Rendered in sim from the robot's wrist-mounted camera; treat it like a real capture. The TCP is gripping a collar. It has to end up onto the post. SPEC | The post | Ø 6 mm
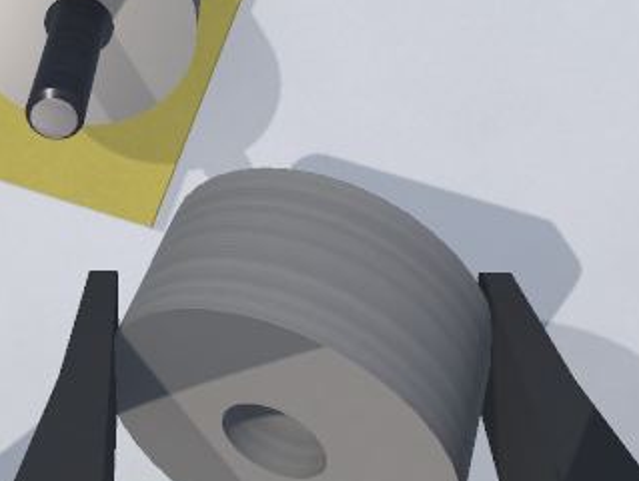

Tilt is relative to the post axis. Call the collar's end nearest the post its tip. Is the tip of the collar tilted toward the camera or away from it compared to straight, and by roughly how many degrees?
Toward the camera, 13°
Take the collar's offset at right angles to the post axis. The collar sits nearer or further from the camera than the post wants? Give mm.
Nearer, 2.4 mm.
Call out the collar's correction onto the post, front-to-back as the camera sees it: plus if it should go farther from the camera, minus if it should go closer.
+2.4 mm
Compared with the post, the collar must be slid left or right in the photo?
Left
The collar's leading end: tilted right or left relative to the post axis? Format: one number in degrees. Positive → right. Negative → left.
18
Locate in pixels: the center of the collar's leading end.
[325, 289]
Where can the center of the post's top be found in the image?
[54, 118]
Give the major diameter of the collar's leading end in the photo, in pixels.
346
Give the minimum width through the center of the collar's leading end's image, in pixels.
202
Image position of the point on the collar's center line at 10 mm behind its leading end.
[287, 400]
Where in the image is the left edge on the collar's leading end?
[172, 228]
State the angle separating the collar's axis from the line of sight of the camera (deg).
55
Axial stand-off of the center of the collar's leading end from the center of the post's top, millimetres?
21.3 mm
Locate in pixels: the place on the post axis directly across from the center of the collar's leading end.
[12, 274]
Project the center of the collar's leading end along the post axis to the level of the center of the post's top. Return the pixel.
[314, 127]
